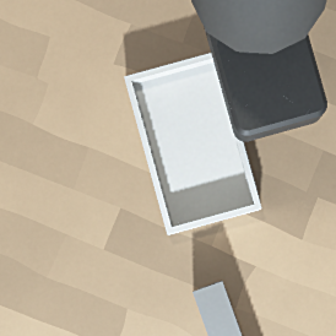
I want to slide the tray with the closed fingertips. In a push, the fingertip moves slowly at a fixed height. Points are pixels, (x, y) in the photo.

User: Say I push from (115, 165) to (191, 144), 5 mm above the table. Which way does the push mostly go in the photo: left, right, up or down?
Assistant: right

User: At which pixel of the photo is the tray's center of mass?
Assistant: (192, 144)

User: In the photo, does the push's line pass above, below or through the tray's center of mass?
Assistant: Through it

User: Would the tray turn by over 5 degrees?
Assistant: No
